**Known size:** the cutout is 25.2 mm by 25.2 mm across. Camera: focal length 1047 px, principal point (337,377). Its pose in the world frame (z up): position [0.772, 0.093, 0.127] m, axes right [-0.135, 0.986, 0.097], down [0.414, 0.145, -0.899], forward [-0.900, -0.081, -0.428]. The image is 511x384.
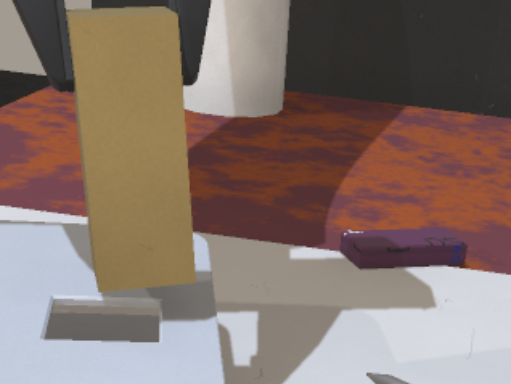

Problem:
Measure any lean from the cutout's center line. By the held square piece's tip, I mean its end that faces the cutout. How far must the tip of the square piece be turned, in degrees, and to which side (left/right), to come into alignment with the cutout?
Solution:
5.8 degrees, left

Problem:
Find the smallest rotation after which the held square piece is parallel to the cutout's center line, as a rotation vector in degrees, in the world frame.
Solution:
[-6, 1, 0]

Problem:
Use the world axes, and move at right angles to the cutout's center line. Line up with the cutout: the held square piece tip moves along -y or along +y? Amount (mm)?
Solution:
-y, 6 mm

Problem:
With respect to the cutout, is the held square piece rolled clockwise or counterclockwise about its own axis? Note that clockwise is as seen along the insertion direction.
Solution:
counterclockwise

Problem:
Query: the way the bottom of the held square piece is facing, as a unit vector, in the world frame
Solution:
[0.01, 0.11, -0.99]

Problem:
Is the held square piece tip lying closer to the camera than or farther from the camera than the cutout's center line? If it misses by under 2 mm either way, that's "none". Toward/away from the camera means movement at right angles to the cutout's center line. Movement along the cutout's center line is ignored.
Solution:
farther

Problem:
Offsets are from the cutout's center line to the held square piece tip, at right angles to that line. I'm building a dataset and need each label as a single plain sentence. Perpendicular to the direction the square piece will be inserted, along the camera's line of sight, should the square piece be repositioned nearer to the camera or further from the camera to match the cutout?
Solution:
It should be repositioned nearer to the camera.

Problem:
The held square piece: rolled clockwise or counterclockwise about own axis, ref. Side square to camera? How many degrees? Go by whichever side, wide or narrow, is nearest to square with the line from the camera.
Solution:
counterclockwise, 4.5°

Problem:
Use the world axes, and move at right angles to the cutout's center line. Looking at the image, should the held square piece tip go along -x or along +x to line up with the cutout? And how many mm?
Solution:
+x, 10 mm

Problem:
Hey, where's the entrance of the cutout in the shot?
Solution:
(104,317)

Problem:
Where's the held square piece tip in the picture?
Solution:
(142,273)

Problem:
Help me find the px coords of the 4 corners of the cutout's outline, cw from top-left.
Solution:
(53,295), (159,299), (159,341), (43,338)

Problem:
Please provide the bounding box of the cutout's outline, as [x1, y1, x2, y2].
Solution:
[43, 295, 159, 341]

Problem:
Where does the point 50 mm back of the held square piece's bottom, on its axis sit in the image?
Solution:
(123,54)

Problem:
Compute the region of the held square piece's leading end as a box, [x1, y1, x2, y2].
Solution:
[92, 255, 196, 292]

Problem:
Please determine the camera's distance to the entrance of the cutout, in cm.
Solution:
25.0 cm

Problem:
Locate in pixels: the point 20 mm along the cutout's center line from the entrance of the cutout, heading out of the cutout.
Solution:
(104,235)

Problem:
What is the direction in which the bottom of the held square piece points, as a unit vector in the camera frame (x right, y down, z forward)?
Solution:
[0.01, 0.91, 0.40]

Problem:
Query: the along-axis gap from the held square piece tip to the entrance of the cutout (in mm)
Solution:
8 mm

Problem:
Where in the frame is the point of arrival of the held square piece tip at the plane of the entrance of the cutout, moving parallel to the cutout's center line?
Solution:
(142,305)

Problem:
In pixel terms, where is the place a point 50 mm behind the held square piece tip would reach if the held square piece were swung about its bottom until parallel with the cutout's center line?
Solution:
(146,56)
